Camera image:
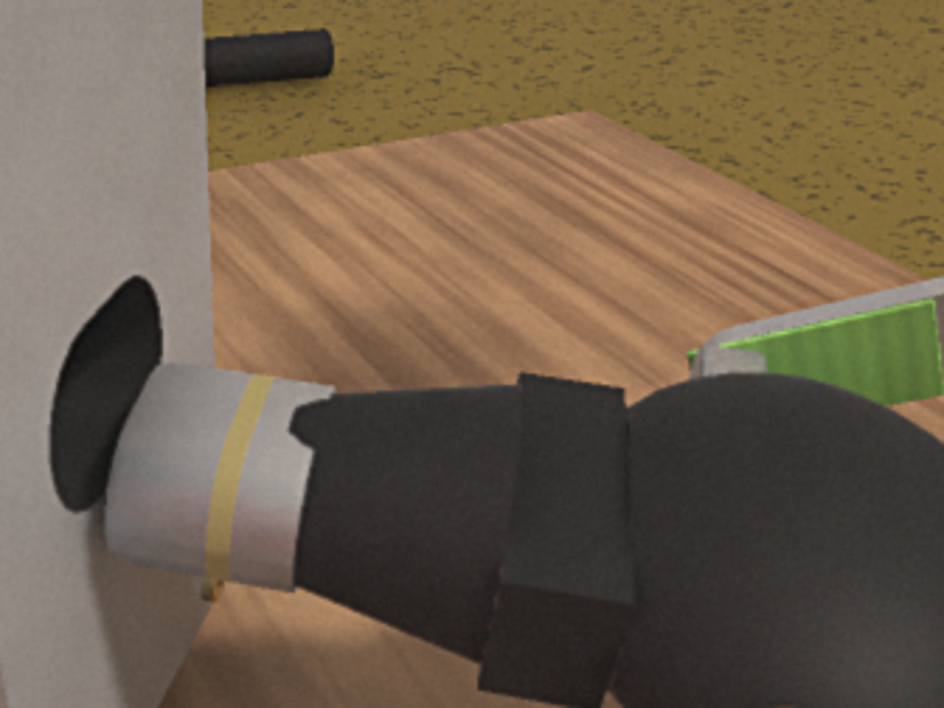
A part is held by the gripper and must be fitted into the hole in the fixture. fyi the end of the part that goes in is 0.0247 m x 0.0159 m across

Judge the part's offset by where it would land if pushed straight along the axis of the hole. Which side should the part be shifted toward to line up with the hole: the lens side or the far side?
the lens side

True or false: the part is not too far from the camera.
False

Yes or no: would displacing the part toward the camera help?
Yes

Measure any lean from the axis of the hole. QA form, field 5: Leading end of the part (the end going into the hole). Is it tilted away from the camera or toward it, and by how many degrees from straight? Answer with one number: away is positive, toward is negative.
-7°

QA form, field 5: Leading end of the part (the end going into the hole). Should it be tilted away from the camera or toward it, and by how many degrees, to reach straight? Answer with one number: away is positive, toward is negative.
7°

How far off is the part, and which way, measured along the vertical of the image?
6.2 mm toward the bottom

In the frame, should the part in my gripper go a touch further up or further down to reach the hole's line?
up
